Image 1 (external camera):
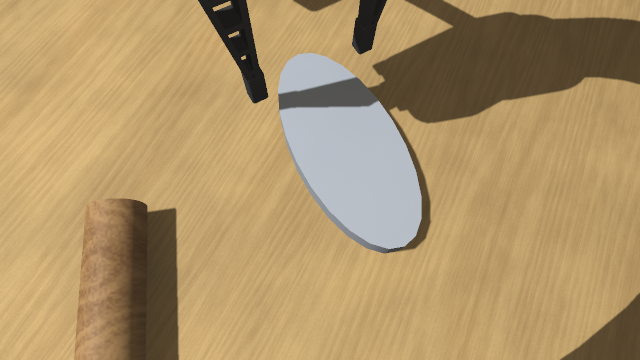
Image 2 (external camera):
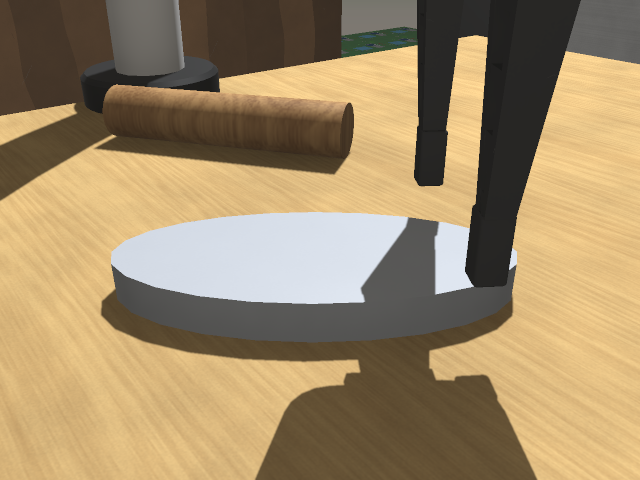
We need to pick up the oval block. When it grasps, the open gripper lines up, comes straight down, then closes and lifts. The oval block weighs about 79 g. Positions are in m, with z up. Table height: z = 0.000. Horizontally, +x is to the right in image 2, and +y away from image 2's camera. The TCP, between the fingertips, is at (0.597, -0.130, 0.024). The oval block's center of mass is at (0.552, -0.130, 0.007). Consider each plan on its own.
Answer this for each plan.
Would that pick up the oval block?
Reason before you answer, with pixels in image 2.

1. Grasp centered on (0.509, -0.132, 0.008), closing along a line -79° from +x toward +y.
Open fingertips: (185, 230) and (185, 322)
Their height above the table: 0.008 m
Way in: clear.
The fingers overlap it by 0.006 m from their tips.
Width at the pads: 0.050 m
Once gripped, the pads press on it about 20° from head-on.
Weight: about 79 g
Center of mass: (313, 269), 0.043 m horizontally from the middle of where it's gripped
The pads can hold that.
Answer: Yes.

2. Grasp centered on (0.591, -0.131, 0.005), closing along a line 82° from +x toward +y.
Open fingertips: (430, 328) and (429, 235)
Their height above the table: 0.005 m
Way in: clear.
The fingers overlap it by 0.009 m from their tips.
Width at the pads: 0.052 m
Once gripped, the pads press on it about 15° from head-on.
Weight: about 79 g
Center of mass: (313, 269), 0.039 m horizontally from the middle of where it's gripped
The pads can hold that.
Answer: Yes.
